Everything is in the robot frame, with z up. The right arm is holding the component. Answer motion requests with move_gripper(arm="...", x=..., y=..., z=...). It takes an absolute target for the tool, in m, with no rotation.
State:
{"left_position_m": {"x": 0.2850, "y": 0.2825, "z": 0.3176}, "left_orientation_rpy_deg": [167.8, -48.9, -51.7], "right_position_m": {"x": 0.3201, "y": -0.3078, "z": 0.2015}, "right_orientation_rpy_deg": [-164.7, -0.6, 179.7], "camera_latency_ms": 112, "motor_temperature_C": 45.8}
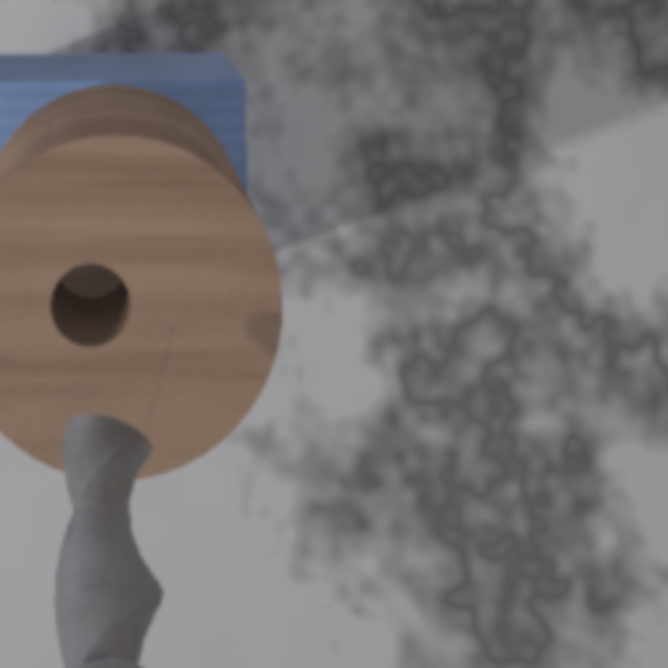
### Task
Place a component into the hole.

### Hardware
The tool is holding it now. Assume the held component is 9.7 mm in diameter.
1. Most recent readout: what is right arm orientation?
[-164.7, -0.6, 179.7]
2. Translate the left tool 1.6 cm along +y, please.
move_gripper(arm="left", x=0.2850, y=0.2985, z=0.3176)
